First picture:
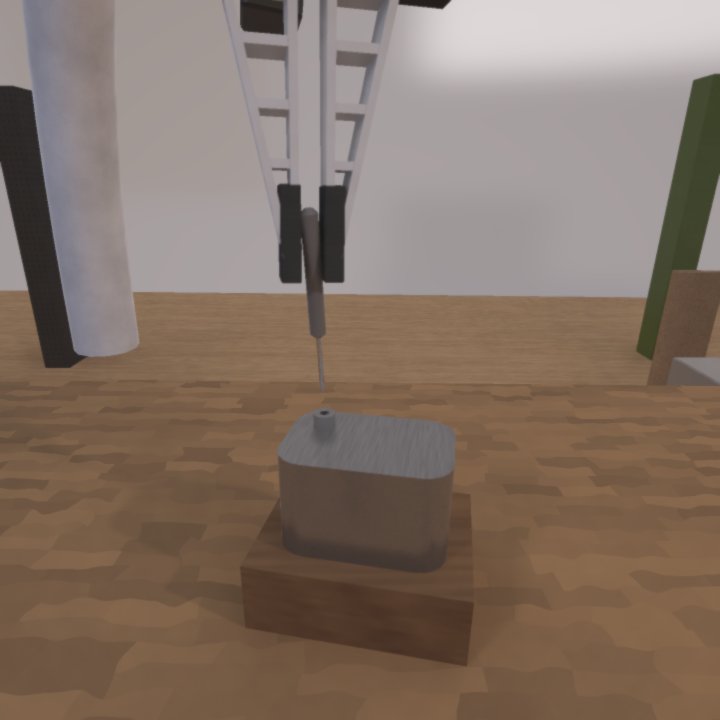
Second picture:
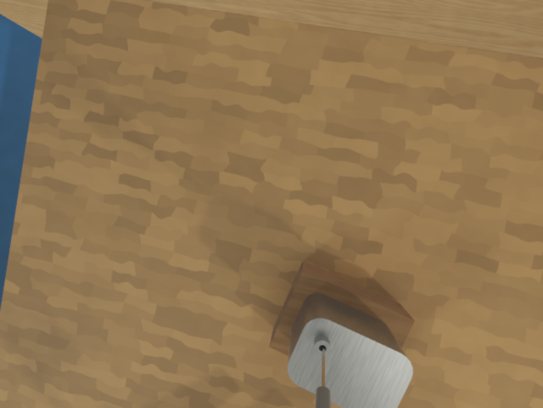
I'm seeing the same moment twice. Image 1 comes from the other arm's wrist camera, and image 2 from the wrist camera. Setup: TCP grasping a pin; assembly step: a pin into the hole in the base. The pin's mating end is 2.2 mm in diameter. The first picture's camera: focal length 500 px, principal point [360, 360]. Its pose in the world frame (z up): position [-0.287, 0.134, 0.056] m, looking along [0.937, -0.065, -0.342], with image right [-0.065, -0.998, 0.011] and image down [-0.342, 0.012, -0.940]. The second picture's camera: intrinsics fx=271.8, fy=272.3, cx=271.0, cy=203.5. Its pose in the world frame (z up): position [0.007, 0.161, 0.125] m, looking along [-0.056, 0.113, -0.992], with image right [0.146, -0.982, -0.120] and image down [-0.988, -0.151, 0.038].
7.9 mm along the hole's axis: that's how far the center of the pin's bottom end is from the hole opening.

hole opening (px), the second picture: [322, 348]
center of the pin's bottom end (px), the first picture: [322, 392]
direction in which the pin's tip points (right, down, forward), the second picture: [0.19, -0.20, 0.96]
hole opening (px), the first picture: [324, 412]

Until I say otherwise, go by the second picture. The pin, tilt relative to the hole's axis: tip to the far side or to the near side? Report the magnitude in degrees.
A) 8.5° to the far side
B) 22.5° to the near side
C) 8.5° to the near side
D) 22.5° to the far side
C
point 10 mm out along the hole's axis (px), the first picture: [323, 392]
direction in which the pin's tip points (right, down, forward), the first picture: [0.03, 0.87, 0.50]
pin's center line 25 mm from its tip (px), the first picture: [318, 343]
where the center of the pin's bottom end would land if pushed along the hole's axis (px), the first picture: [323, 408]
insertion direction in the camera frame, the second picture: [0.12, -0.04, 0.99]
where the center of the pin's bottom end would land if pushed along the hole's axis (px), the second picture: [322, 341]

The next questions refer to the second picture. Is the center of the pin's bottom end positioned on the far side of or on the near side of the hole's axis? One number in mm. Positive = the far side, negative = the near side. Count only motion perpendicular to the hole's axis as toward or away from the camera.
-4.5

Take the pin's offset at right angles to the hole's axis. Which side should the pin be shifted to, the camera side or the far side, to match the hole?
The far side, 4.5 mm.

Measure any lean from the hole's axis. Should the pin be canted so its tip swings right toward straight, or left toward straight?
Left
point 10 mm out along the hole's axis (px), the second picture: [323, 358]
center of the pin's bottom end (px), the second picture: [323, 348]

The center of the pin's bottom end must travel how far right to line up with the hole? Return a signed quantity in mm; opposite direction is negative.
-0.6

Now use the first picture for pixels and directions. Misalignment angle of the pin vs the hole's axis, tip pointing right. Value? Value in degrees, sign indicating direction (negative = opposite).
+2.9

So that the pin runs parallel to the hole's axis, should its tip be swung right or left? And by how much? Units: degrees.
2.9° left
